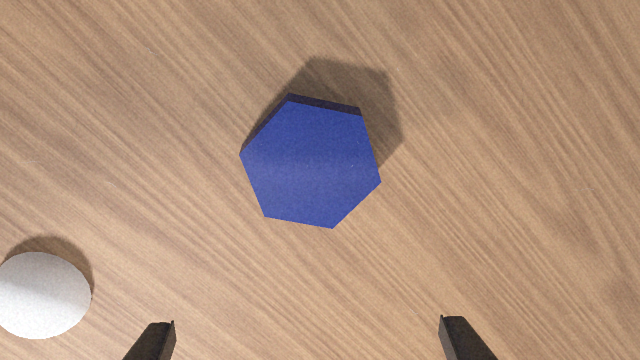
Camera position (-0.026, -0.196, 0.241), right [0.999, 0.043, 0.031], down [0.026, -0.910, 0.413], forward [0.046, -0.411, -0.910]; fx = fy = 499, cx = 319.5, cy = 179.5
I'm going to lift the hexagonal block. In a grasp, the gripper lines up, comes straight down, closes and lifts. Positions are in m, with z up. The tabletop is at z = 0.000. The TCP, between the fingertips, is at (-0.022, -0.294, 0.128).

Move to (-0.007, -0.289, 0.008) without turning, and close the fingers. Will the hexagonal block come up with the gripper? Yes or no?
No

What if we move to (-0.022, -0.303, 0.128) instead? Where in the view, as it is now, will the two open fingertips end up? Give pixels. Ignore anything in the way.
(178, 355) and (435, 349)

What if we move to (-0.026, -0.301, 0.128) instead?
(162, 349) and (421, 343)

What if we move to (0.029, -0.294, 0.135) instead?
(353, 350) and (622, 344)

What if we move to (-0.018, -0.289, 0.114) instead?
(197, 287) and (442, 282)

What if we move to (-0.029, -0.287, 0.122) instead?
(154, 296) and (414, 291)

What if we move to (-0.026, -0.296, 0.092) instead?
(189, 263) and (403, 259)

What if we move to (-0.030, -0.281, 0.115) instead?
(153, 264) and (406, 260)
